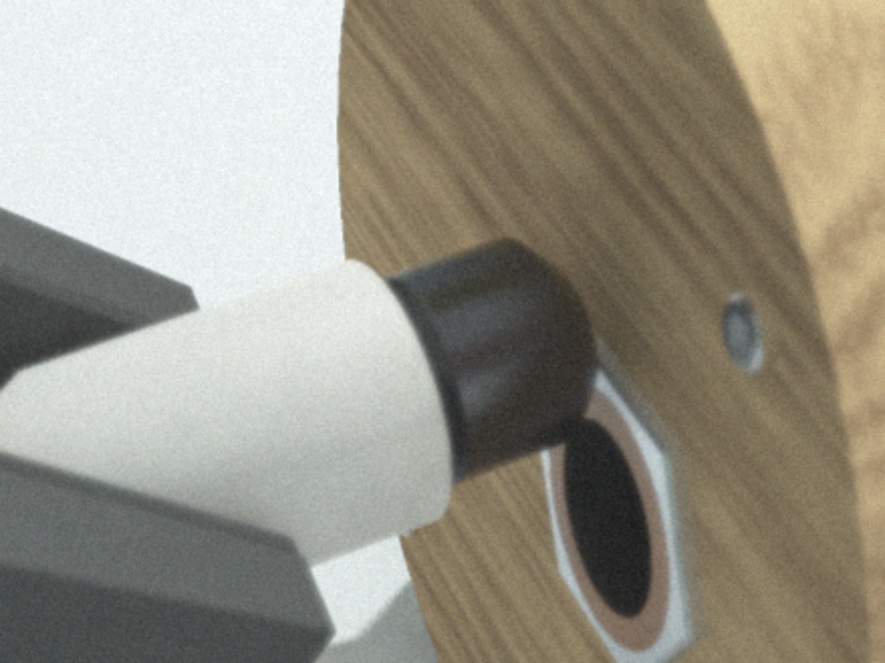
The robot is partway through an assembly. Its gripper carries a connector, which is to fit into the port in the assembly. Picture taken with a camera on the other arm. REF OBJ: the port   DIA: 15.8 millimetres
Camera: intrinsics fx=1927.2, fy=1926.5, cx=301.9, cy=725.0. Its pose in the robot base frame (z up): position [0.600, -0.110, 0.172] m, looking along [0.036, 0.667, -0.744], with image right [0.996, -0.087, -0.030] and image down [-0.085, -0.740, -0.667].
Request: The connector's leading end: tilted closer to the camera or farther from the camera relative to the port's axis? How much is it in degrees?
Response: Farther, 2.6°
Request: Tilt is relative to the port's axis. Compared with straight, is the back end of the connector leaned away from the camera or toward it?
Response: Toward the camera
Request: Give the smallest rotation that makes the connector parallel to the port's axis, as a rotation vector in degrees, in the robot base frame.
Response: [-1, 2, -6]
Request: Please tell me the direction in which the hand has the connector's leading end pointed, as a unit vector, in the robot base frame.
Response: [0.94, 0.34, 0.04]
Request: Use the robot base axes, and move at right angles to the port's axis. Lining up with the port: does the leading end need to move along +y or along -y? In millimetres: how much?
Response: -y, 6.0 mm
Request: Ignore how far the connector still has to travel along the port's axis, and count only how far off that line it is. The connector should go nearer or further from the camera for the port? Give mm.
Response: Further, 4.8 mm.
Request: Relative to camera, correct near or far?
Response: Far
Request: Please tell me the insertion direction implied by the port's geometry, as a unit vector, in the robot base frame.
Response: [0.97, 0.24, 0.00]
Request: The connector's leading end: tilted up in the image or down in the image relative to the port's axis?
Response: Up
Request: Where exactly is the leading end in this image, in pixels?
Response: [559, 331]
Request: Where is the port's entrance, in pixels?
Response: [606, 519]
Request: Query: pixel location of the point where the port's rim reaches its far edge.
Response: [569, 523]
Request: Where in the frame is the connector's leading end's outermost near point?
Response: [589, 319]
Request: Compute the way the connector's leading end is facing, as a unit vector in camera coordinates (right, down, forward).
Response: [0.90, -0.36, 0.23]
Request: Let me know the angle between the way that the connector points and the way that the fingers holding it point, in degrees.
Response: 37.5°
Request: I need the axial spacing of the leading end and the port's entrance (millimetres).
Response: 2.2 mm
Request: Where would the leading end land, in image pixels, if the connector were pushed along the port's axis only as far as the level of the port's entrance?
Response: [586, 325]
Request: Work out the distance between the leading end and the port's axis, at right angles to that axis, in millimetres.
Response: 15.1 mm
